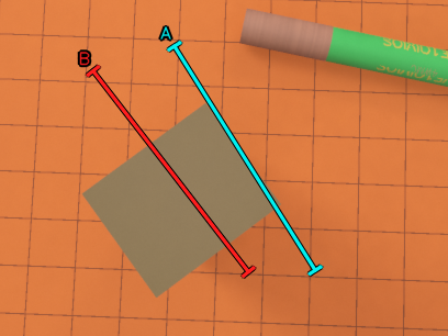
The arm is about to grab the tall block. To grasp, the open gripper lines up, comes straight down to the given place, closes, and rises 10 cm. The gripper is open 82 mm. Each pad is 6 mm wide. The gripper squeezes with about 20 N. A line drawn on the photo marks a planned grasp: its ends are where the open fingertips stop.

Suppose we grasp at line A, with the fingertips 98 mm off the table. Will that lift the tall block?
Yes.
